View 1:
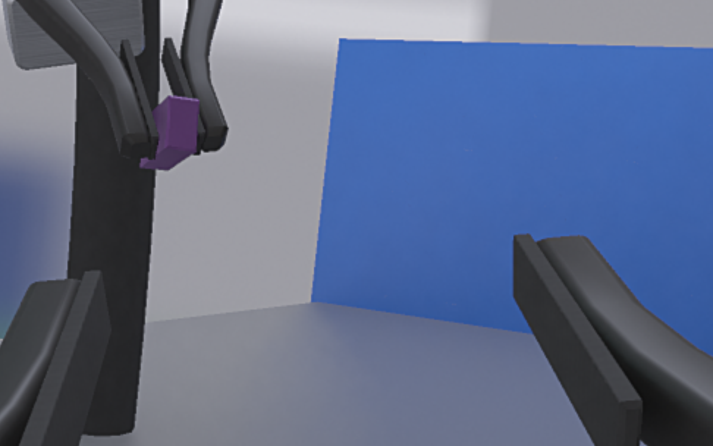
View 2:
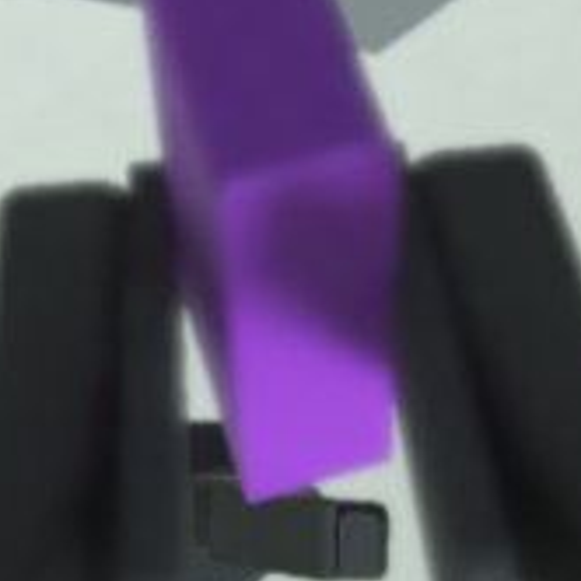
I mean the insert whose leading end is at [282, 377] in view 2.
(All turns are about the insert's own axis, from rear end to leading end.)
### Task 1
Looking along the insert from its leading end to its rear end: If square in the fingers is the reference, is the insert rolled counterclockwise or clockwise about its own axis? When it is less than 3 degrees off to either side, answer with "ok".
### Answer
clockwise
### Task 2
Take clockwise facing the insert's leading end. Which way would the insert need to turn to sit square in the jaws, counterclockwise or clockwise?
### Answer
counterclockwise
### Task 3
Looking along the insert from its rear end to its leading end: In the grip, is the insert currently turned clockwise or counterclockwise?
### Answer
counterclockwise
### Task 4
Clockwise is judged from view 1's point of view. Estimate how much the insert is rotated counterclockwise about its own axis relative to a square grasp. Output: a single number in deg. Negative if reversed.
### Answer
-12
